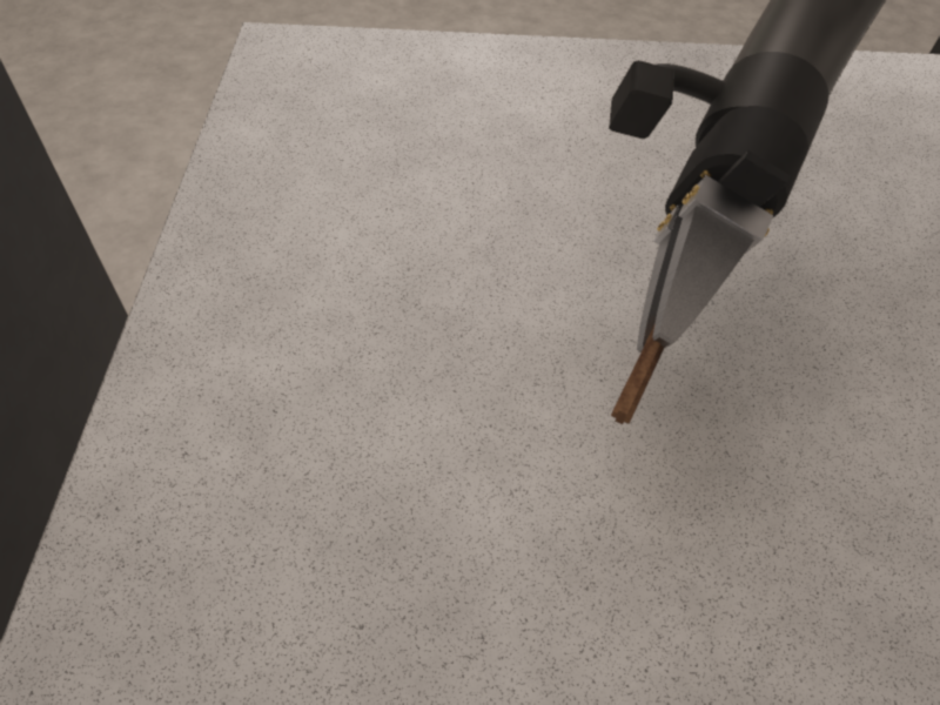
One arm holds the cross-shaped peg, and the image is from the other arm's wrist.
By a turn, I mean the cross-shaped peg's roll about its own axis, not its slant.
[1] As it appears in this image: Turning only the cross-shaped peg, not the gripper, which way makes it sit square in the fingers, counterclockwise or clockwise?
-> Clockwise
